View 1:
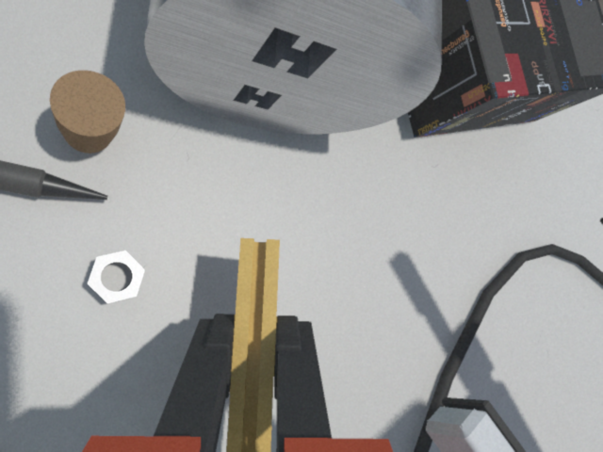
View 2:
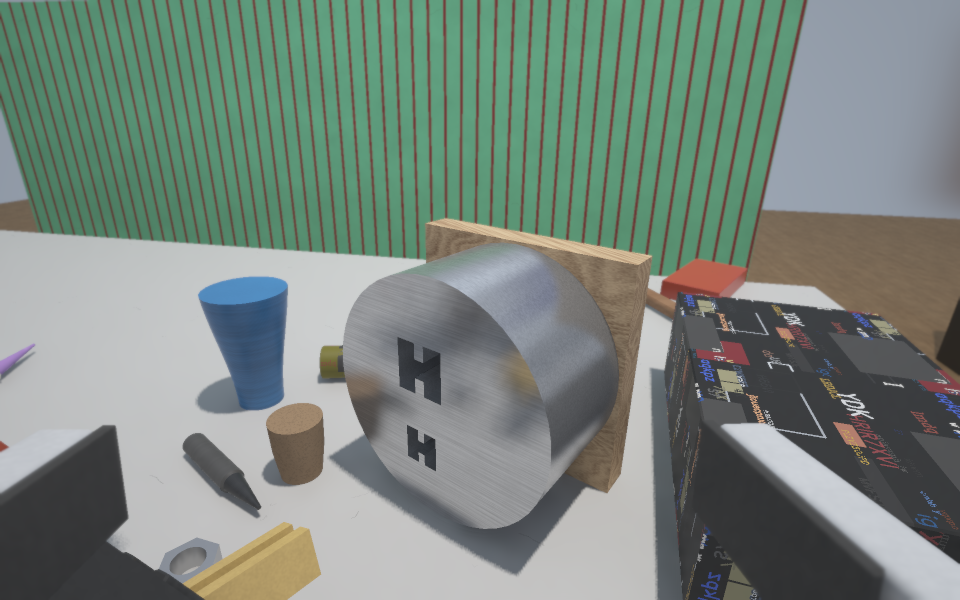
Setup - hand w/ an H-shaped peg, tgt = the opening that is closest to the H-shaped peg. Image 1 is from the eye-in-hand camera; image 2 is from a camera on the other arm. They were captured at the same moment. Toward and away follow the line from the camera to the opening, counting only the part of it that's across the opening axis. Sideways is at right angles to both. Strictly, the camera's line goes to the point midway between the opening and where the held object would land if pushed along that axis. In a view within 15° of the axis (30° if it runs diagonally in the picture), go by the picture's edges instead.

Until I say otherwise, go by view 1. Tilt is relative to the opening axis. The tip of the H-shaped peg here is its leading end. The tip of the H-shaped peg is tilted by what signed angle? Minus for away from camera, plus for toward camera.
-5°
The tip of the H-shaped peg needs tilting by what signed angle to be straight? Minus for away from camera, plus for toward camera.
+5°
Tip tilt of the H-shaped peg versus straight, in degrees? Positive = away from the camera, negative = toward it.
+5°
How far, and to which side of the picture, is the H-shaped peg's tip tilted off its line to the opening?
2° to the left
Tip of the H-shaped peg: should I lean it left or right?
Right.
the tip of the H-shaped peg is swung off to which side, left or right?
left
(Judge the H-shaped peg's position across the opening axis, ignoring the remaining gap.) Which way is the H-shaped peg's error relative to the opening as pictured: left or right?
Right
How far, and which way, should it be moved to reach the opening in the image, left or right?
6.0 mm left
